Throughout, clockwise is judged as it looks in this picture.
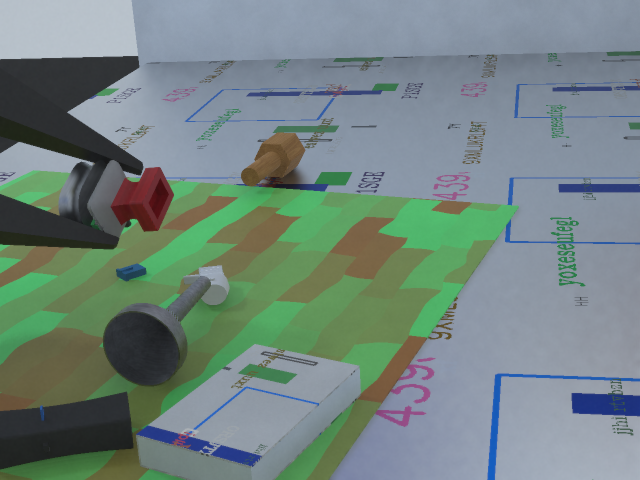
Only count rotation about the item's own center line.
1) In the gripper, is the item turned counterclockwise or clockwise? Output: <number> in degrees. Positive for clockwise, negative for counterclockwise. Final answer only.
16
